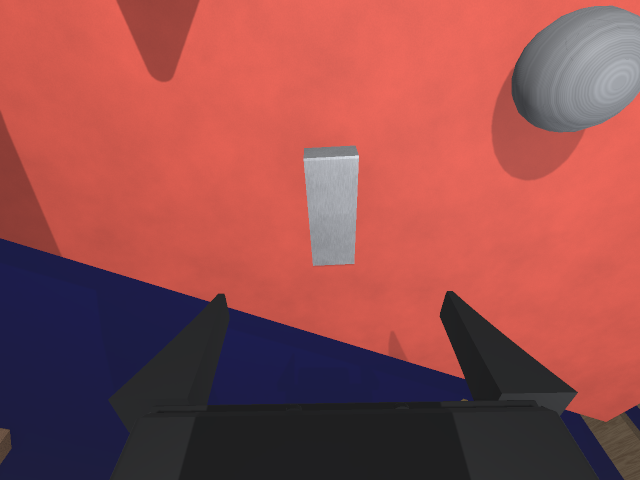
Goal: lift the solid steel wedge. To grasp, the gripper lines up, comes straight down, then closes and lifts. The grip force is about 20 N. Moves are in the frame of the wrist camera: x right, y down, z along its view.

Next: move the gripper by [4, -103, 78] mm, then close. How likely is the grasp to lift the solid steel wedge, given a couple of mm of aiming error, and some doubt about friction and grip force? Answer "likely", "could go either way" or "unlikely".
could go either way

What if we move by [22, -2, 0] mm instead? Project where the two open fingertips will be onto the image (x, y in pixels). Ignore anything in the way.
[272, 300] and [487, 298]

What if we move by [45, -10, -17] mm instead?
[319, 289] and [559, 287]
